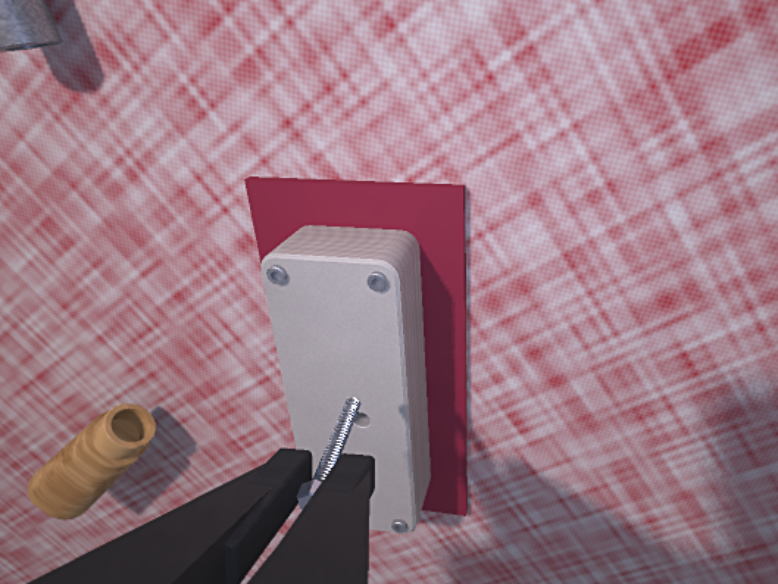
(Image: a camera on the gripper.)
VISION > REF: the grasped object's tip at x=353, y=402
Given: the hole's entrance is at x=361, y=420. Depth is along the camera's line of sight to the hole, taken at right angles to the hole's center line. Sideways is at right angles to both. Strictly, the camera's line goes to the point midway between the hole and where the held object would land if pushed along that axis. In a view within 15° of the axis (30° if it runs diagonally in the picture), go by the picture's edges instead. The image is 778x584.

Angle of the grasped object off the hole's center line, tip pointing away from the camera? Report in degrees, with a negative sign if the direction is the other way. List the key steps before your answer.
If it were straight, the grasped object would be seen about 44° from end-on
It's seen about 46° from end-on
Its rear end leans 46 - 44 = 2° farther from the camera, so its tip points closer to the camera
So: -2

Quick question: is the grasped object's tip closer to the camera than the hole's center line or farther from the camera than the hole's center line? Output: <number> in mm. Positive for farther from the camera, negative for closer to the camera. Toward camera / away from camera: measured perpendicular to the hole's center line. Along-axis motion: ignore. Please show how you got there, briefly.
Tip at x=353, y=402, hole at x=361, y=420
Gap along the axis ≈ 17.2 mm
Pushed straight in, it lands at x=374, y=364
Its miss has a component of 55.8 px closer to the camera
Scale that way ≈ 2.6 px/mm
Offset = 55.8 / 2.6 = 21.5 mm
So: -21.5

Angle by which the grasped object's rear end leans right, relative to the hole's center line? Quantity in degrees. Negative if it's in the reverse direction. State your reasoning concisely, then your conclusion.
Tip at x=353, y=402
20 mm back along its center line: x=328, y=463
If it were straight, that would be at x=322, y=458
The difference has a component of 7.6 px right
At about 4.49 px/mm, that's 7.6 / 4.49 = 1.7 mm
Its rear end leans asin(1.7 / 20) = 5° that way, so its tip points left
So: 5

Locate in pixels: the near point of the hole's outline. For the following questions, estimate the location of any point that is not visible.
x=364, y=414

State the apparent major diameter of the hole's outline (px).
18 px

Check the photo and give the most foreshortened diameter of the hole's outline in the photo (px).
13 px

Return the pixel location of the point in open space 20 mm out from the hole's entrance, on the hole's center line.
x=336, y=468

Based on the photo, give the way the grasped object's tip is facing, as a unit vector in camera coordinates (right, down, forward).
[0.11, -0.52, 0.85]

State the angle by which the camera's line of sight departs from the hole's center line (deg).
45 degrees

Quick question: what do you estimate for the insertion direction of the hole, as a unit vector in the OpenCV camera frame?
[0.17, -0.46, 0.87]
